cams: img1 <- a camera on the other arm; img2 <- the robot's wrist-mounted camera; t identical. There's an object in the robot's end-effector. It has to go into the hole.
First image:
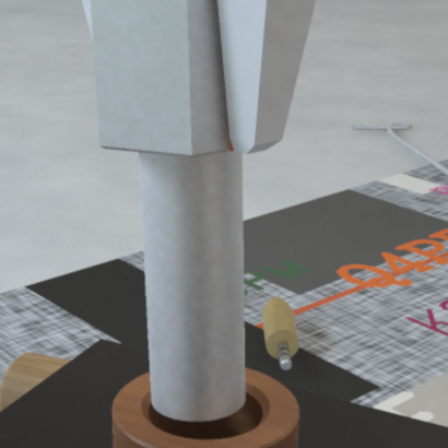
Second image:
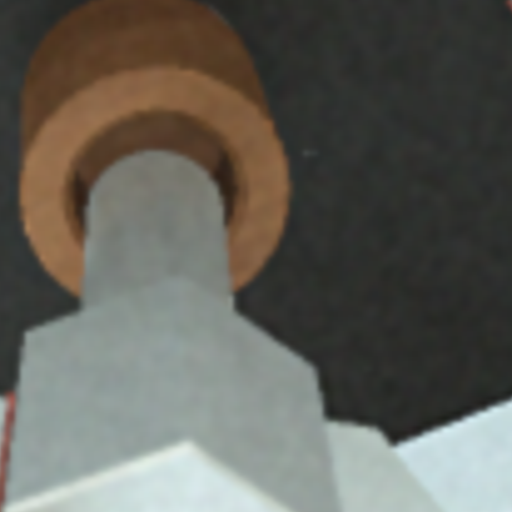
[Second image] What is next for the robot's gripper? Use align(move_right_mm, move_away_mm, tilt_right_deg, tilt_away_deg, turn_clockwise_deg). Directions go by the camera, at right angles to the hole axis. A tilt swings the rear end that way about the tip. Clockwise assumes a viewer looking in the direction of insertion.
align(0.3, -1.3, 3, 1, 0)
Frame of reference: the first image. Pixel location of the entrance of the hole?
(205, 405)
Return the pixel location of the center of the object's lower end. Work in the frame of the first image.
(198, 398)
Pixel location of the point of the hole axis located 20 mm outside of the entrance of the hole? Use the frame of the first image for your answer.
(206, 292)
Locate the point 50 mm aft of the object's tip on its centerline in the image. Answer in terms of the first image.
(188, 86)
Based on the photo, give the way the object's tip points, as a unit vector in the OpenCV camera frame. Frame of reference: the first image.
[0.04, 0.92, 0.38]
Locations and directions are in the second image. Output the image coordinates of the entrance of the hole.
(155, 196)
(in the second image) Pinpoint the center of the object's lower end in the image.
(155, 214)
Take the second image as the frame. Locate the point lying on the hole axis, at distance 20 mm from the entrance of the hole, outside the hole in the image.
(168, 279)
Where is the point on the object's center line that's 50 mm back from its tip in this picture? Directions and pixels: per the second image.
(160, 465)
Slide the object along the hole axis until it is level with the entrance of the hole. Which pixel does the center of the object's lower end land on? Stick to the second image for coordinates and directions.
(154, 208)
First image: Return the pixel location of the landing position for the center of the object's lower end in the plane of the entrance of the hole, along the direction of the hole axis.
(198, 407)
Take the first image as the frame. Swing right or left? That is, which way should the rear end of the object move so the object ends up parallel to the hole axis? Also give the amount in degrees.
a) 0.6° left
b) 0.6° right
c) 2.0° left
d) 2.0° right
d
